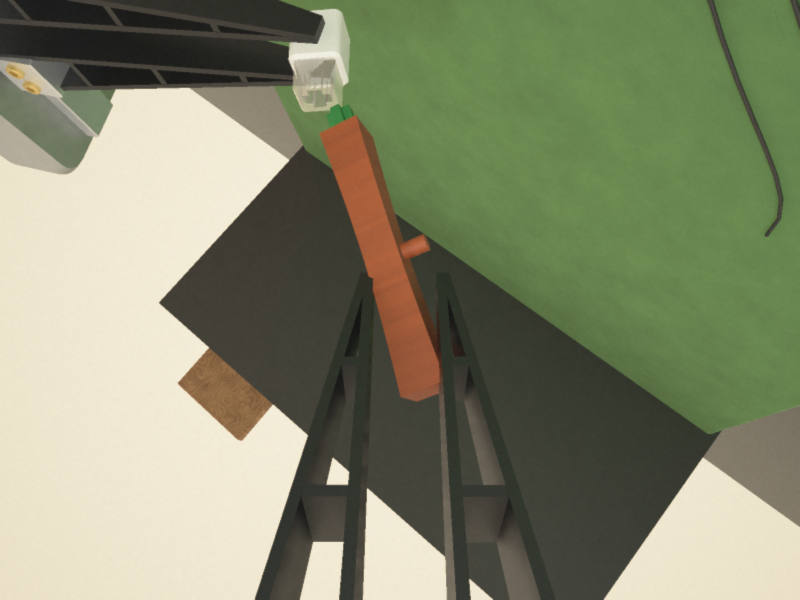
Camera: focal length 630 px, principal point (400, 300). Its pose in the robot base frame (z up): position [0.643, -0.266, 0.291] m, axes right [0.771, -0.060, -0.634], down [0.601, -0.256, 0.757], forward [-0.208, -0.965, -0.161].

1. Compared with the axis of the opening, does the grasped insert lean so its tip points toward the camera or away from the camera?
Away
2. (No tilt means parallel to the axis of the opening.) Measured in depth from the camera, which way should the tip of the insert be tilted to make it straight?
Toward the camera
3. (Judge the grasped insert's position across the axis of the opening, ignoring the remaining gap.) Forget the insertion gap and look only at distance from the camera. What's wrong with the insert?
Too close to the camera.
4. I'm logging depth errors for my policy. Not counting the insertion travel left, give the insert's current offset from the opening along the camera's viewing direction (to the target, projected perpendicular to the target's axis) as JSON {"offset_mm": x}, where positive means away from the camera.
{"offset_mm": -6.3}
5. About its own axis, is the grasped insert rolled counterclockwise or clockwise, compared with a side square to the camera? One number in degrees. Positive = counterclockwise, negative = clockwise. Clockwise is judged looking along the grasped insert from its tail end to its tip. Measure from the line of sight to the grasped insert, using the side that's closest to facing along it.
13
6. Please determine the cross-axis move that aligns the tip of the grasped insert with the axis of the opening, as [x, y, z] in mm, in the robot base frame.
[-5.1, -5.1, 4.5]
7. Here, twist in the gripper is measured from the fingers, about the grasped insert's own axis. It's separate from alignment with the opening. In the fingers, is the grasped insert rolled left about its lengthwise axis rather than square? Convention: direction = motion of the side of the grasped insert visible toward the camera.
Yes
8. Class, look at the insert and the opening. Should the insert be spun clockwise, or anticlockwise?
clockwise
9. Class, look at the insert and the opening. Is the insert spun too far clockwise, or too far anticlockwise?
anticlockwise
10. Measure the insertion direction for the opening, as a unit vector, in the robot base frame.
[-0.63, -0.06, -0.77]
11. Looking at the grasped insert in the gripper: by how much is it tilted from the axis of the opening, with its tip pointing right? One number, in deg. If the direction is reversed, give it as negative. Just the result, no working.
-17
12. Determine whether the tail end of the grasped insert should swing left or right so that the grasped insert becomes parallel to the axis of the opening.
Left
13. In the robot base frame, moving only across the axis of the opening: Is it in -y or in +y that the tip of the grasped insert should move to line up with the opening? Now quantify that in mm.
5.1 mm -y
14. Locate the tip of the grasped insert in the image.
(339, 111)
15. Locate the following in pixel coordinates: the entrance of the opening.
(317, 99)
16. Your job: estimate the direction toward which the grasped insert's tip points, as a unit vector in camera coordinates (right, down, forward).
[-0.29, -0.90, 0.33]
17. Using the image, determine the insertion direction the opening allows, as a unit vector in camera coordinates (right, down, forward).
[0.00, -0.95, 0.31]
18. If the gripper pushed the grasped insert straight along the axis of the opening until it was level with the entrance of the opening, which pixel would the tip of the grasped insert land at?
(340, 86)
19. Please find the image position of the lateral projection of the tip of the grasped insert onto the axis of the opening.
(316, 123)
